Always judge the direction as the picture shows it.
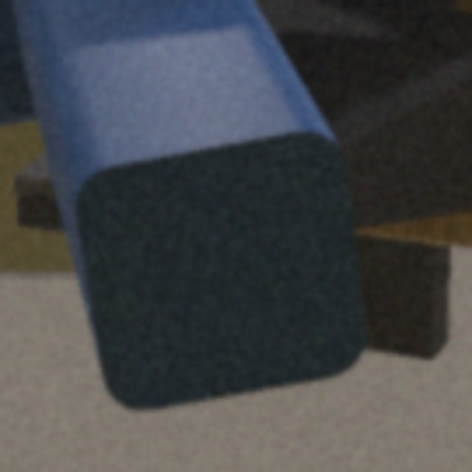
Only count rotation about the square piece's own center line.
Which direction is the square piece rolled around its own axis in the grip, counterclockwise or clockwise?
counterclockwise
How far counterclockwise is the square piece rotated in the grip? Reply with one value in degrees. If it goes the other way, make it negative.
7
